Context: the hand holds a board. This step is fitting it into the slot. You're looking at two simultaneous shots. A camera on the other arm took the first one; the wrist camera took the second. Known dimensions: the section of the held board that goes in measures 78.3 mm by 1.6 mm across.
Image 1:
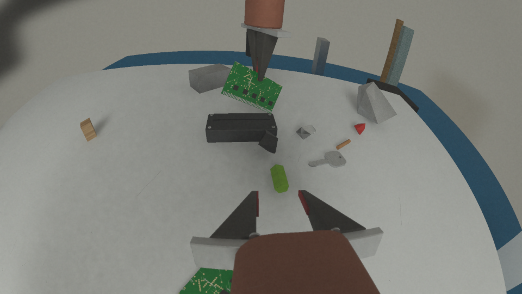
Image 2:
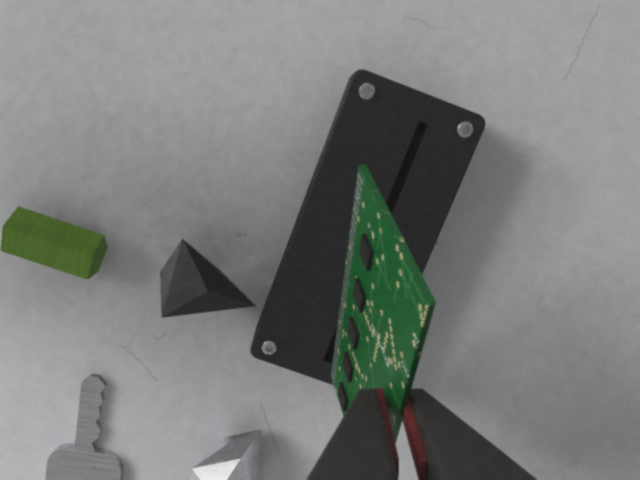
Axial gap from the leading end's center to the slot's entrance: 28.4 mm
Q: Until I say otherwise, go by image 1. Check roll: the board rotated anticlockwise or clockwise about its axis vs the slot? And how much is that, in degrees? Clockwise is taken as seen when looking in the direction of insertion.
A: 21° anticlockwise
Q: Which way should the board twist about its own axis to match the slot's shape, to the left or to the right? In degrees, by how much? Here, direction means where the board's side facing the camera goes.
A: 21° left
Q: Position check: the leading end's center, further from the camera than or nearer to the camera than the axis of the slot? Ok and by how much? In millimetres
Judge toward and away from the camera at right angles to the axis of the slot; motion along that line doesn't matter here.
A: 7.3 mm nearer
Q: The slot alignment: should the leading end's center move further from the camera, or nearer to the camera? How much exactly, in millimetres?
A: 7.3 mm further
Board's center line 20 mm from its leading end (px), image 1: [254, 89]
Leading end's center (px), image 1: [247, 104]
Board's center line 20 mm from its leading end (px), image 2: [368, 346]
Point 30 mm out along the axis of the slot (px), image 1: [241, 100]
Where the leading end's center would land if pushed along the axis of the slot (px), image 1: [247, 122]
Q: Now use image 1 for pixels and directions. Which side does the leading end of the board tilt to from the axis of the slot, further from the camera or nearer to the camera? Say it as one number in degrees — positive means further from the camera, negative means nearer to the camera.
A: -27
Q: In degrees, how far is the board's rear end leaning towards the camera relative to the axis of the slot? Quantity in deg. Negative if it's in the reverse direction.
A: -27
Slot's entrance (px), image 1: [241, 119]
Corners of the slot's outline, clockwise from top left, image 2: [418, 122], [427, 126], [332, 361], [323, 358]
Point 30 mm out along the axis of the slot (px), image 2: [383, 273]
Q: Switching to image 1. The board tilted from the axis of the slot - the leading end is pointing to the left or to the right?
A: Left
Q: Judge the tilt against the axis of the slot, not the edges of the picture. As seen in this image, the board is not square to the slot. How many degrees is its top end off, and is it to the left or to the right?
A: 21 degrees, to the right
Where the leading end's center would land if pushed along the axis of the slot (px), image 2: [341, 260]
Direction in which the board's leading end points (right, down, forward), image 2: [-0.25, -0.67, 0.70]
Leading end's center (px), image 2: [345, 286]
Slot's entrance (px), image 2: [373, 247]
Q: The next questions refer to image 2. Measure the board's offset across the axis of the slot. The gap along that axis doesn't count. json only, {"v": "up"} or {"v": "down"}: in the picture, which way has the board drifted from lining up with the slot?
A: {"v": "down"}
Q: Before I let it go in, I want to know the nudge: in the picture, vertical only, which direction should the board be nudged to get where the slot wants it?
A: Up
